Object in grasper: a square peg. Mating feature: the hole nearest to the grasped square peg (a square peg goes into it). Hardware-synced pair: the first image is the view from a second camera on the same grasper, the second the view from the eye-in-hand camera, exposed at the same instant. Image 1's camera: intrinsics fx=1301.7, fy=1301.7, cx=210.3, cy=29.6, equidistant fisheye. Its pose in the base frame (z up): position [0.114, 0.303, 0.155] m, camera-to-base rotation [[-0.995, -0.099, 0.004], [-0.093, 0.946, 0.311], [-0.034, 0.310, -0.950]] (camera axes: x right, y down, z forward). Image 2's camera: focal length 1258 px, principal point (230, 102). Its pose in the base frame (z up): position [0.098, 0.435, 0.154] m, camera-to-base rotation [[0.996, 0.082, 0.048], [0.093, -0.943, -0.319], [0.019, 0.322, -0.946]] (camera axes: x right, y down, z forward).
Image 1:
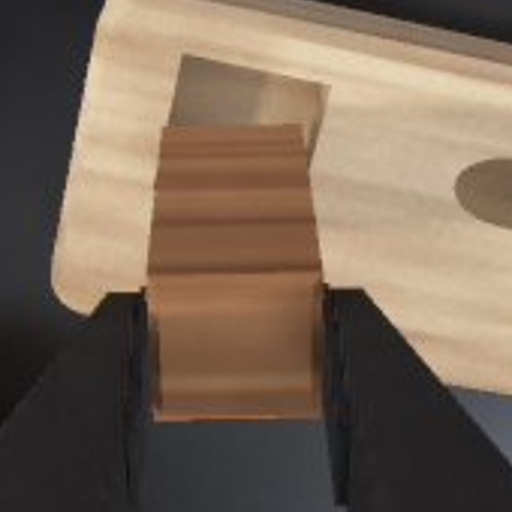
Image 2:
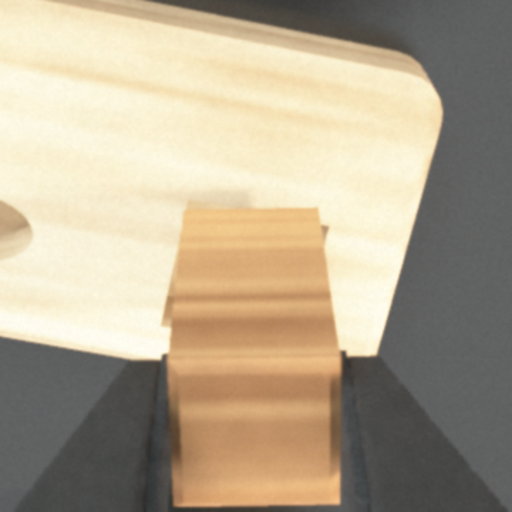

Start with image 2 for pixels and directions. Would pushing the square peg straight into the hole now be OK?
Not yet. Roll the square peg 13.4° clockwise, as seen from its tail end. Move the square peg 1.1 mm left and 3.8 mm to the far side. Then slide it straight in.
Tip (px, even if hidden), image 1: (232, 184)
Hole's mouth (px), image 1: (240, 138)
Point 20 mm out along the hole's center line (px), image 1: (238, 211)
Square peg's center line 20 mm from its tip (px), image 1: (234, 266)
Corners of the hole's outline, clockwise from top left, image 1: (182, 53), (331, 85), (296, 218), (152, 189)
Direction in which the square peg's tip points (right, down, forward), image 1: [0.01, -0.32, 0.95]
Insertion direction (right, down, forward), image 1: [0.03, -0.31, 0.95]
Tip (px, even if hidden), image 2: (252, 265)
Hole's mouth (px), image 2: (243, 277)
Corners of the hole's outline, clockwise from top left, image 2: (187, 199), (329, 226), (297, 351), (159, 326)
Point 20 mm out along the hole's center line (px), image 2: (249, 358)
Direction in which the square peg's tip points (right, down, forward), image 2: [0.01, -0.32, 0.95]
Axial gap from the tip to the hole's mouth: 4.8 mm
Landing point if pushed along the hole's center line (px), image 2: (250, 248)
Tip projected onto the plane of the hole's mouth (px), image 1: (233, 167)
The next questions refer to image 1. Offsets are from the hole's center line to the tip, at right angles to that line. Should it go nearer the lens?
Yes
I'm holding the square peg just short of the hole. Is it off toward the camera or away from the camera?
It's off away from the camera.
